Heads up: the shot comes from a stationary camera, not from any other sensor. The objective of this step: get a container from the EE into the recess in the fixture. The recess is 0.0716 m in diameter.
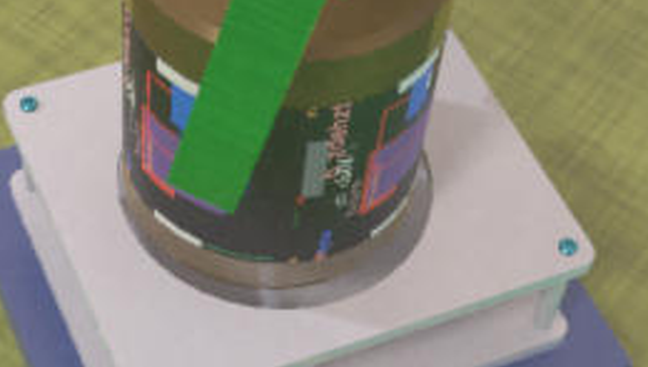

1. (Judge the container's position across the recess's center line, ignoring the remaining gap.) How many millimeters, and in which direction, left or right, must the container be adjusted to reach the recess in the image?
2 mm, right
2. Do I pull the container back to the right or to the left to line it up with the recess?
right
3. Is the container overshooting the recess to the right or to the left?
left
